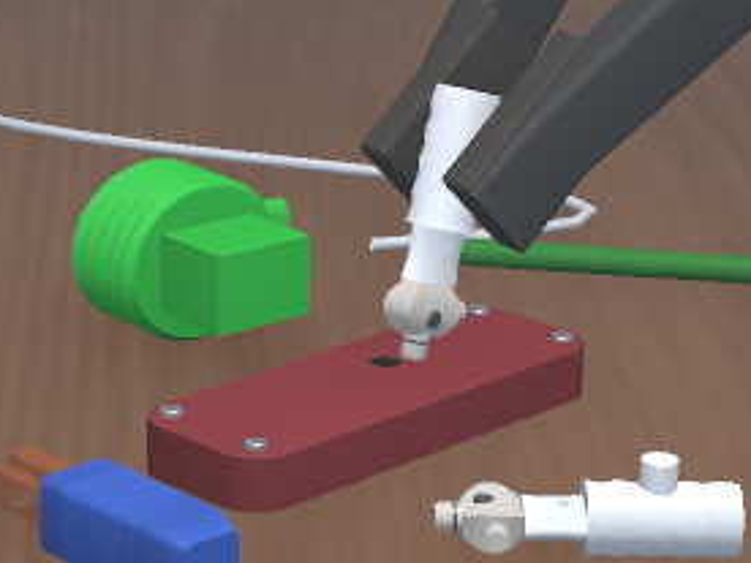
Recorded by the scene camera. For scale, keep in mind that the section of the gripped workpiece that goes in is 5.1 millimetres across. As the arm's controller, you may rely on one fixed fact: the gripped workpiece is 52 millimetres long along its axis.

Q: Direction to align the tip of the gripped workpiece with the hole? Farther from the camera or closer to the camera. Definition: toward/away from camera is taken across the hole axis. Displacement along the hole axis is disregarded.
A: farther
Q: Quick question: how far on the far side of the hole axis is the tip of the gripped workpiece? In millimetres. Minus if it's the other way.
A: -3.0
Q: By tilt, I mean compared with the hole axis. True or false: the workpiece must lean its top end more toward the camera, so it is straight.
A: True
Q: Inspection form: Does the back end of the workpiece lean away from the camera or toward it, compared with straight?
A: The back end leans 14° away from the camera.
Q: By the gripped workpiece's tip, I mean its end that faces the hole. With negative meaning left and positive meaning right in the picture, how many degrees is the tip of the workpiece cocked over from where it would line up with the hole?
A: -10°
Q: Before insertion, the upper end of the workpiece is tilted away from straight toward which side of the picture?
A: Right
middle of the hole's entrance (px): (385, 361)
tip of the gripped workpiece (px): (411, 358)
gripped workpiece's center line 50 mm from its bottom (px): (467, 100)
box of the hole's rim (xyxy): [370, 356, 400, 367]
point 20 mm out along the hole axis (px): (388, 262)
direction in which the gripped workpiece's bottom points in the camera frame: [-0.21, 0.97, 0.10]
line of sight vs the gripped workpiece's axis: 85°
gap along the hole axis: 2.0 mm
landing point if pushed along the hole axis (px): (411, 368)
